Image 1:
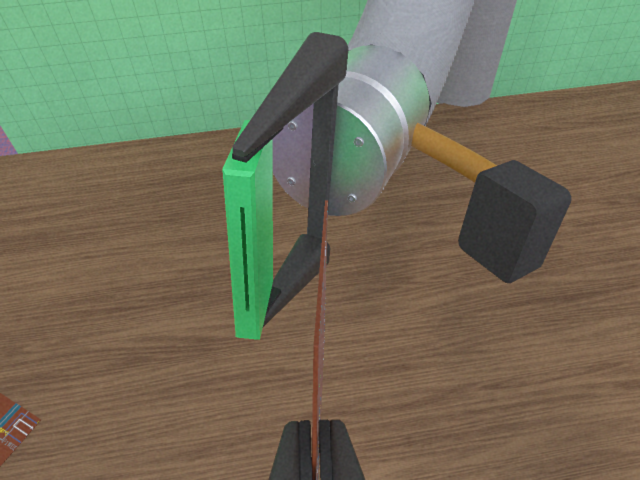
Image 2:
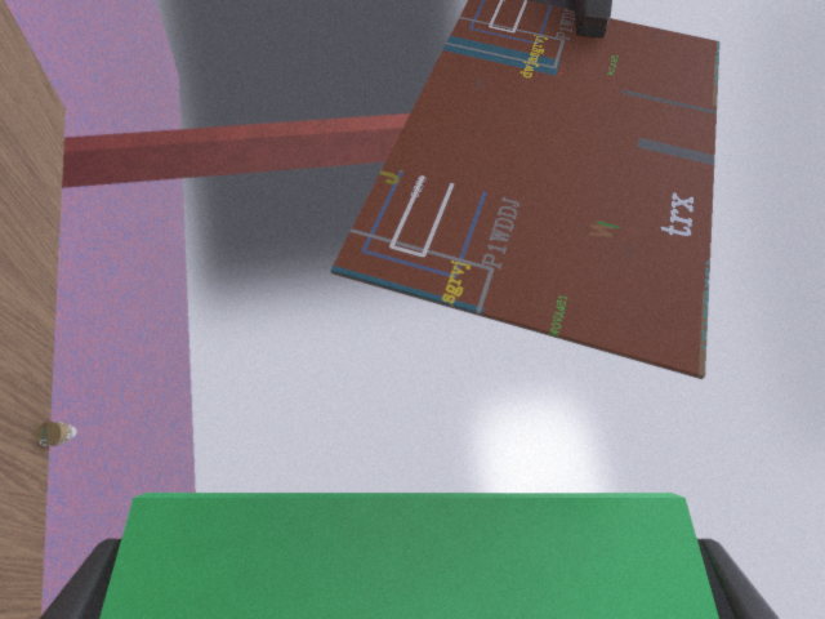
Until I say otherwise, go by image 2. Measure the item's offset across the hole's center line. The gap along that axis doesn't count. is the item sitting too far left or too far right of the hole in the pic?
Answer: too far right
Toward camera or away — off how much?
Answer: 30.4 mm toward the camera.
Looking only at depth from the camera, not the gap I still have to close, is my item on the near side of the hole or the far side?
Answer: It's on the near side.
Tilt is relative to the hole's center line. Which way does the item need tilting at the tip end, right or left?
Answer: Right
